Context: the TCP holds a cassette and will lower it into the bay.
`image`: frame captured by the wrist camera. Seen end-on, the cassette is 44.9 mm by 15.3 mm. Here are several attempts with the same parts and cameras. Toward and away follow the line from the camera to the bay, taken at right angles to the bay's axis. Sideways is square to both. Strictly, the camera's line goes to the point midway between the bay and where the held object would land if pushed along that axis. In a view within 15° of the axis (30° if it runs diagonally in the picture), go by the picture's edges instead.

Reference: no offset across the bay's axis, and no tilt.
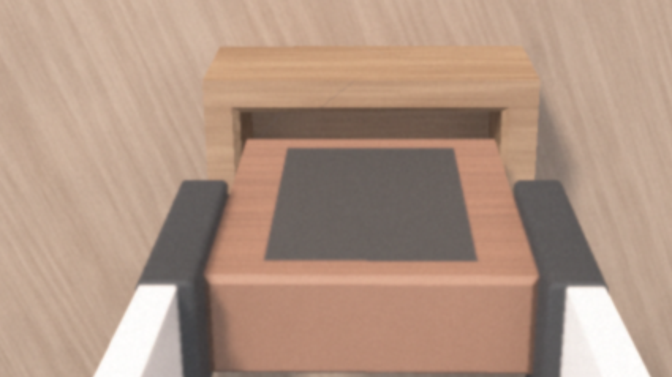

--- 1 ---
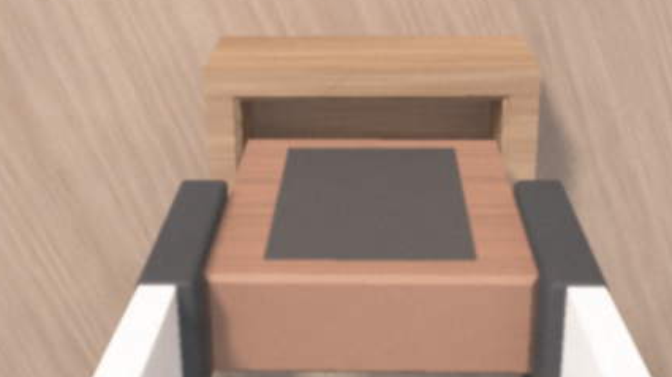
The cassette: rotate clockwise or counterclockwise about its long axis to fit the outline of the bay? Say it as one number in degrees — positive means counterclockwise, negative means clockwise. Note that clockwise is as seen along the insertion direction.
0
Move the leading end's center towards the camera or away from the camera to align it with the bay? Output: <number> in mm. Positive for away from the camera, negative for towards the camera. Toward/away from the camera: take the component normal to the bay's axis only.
-2
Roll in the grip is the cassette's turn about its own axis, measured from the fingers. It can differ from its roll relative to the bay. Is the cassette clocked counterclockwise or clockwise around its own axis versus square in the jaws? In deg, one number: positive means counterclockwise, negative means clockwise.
0
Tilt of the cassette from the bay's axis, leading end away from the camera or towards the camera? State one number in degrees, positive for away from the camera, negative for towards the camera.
0
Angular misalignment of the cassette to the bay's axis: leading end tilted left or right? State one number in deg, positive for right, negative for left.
0

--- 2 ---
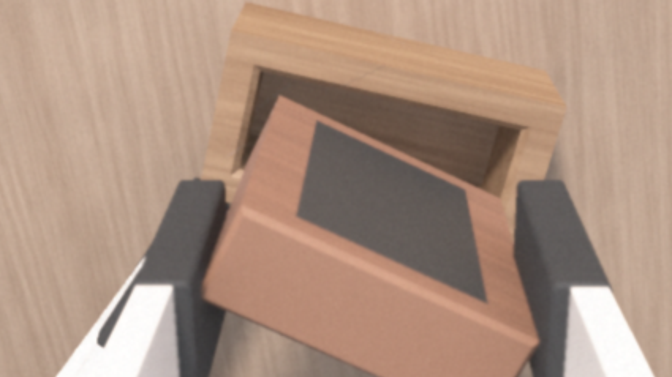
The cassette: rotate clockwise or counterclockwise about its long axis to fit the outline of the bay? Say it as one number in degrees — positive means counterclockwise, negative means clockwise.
+13
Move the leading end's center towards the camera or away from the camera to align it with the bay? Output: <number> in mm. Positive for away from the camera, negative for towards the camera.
-5
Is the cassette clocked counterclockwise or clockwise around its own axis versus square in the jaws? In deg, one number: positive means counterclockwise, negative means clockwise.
-26
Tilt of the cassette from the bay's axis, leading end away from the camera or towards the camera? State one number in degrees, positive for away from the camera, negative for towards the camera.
+1
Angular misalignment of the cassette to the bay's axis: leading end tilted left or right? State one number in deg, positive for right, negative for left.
+1

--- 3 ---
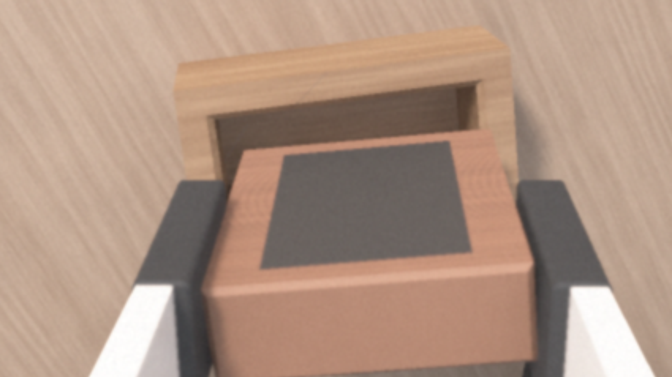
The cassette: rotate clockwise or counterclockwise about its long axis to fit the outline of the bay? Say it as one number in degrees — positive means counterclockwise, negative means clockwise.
0
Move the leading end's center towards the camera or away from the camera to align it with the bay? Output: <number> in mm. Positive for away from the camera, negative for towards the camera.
-4
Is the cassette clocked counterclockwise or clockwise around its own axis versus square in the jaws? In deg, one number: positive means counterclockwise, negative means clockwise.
+5
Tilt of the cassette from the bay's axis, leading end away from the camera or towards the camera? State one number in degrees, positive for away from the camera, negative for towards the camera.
-1
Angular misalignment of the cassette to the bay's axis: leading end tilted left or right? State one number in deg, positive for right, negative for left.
+9
